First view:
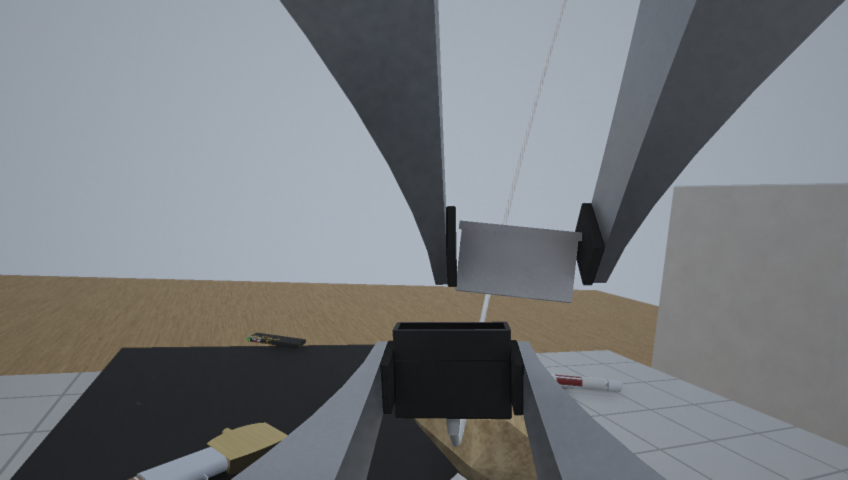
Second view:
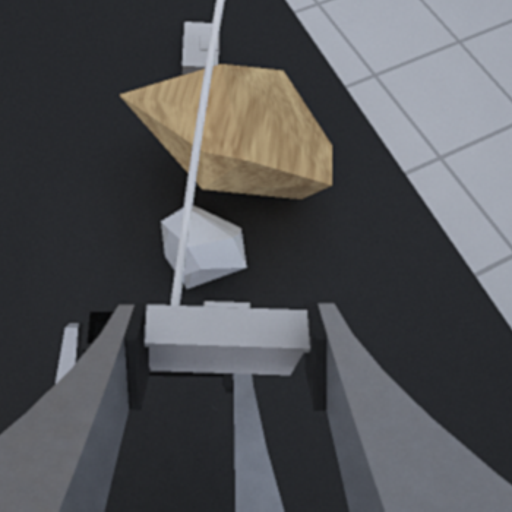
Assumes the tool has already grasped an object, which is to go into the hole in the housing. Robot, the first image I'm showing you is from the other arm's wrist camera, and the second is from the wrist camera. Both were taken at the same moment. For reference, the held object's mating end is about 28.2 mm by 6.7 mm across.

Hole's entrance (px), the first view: (451, 326)
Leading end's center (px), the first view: (511, 295)
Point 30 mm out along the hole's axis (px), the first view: (449, 216)
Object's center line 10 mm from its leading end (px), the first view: (515, 255)
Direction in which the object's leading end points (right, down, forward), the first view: [-0.10, 0.99, 0.01]
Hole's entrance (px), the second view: (151, 327)
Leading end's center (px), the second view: (219, 356)
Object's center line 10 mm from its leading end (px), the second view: (224, 340)
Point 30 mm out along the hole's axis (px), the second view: (133, 277)
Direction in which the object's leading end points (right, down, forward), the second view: [-0.04, 0.56, 0.83]
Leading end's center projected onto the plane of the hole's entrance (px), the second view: (220, 369)
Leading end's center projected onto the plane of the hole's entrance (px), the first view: (511, 334)

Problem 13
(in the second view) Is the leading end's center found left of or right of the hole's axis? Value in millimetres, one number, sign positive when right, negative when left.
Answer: 12.3

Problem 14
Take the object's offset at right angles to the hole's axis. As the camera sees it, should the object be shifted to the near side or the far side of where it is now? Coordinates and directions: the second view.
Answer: the far side

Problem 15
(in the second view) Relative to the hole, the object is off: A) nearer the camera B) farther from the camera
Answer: A

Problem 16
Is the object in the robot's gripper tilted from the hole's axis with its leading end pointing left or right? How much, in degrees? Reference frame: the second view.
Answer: 7° left

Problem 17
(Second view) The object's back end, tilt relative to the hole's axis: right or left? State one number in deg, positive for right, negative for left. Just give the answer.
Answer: 7

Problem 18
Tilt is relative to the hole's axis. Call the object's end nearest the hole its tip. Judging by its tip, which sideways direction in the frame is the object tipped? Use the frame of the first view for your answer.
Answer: Left

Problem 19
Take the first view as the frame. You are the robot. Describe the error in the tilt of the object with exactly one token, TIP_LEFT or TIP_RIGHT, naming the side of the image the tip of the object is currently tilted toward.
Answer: TIP_LEFT
